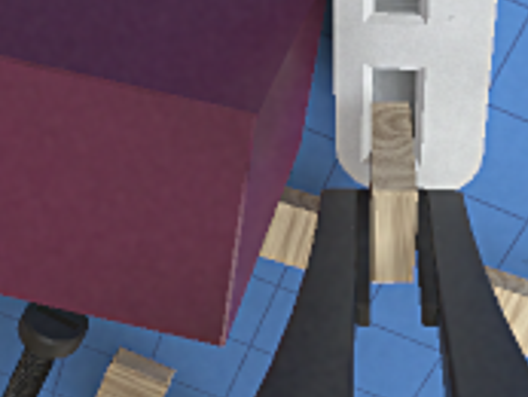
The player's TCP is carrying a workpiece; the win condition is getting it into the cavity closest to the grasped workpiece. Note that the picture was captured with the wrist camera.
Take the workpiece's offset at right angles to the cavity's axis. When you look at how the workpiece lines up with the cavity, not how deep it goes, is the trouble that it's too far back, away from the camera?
Yes
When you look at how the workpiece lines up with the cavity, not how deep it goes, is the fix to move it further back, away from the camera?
No
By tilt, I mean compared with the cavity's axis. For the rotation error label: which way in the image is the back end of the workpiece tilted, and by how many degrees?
Right, 6°
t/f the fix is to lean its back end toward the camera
false
